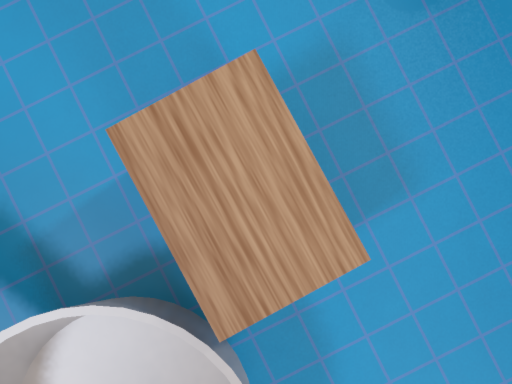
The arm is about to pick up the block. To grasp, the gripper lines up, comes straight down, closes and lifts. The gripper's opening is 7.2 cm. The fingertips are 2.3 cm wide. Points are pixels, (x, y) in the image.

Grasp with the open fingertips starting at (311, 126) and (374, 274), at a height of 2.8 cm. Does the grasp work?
No
